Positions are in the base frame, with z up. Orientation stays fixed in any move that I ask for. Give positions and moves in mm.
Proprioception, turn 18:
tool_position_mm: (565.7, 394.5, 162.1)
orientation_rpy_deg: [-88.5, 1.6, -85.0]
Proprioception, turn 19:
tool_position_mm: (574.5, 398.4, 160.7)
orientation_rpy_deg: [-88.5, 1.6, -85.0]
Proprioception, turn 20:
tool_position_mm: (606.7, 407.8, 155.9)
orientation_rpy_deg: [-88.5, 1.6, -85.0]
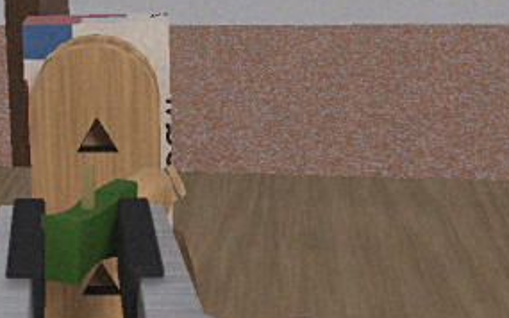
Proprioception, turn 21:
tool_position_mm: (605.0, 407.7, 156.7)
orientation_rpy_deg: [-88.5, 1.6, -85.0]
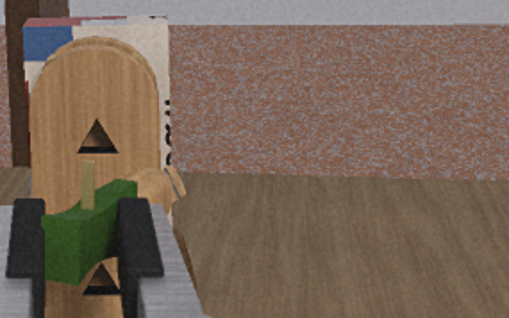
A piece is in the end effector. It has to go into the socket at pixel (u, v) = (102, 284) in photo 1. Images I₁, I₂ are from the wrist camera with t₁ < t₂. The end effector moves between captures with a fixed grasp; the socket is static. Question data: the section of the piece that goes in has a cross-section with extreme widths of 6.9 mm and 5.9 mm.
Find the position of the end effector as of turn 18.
(565.7, 394.5, 162.1)
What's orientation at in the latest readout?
[-88.5, 1.6, -85.0]
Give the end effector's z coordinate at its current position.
156.7 mm
